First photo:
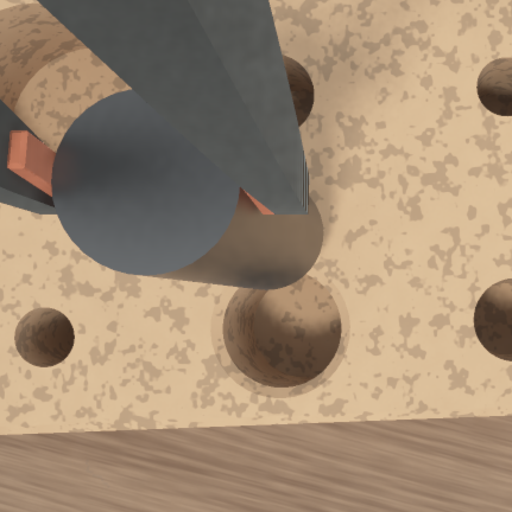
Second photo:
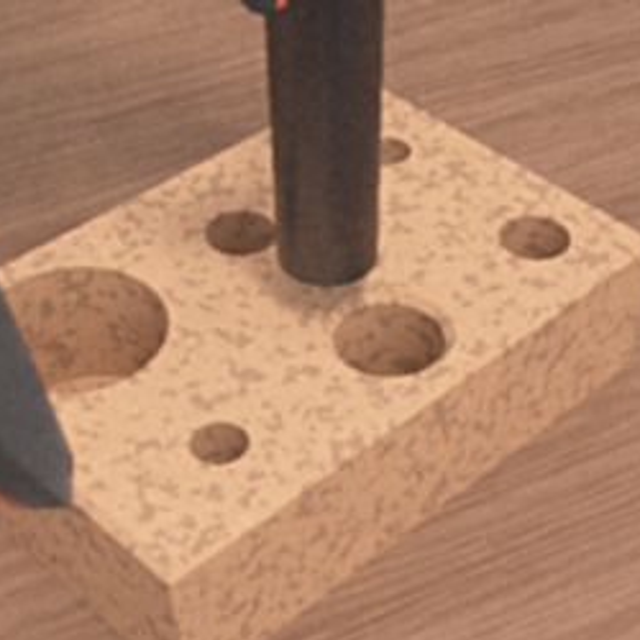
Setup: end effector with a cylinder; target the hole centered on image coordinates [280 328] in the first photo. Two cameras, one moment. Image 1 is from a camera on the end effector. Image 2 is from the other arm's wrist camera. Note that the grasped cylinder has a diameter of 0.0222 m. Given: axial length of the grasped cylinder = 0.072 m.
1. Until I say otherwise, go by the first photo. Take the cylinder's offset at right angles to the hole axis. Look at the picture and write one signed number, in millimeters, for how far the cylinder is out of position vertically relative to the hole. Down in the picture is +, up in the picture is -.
-18.8 mm

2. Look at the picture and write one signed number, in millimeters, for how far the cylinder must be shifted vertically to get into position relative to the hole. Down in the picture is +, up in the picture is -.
+18.8 mm

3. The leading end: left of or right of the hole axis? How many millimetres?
0.9 mm left
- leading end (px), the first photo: (266, 233)
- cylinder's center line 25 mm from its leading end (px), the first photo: (237, 220)
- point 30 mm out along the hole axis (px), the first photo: (248, 331)
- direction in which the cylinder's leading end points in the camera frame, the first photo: [-0.01, 0.02, 1.00]
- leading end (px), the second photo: (327, 254)
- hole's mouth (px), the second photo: (389, 332)
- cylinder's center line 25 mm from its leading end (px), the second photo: (326, 151)
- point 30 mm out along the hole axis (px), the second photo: (393, 213)
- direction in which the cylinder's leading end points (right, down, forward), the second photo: [-0.02, 0.61, 0.80]
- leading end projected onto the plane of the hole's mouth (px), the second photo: (328, 292)
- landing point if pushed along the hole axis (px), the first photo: (276, 237)
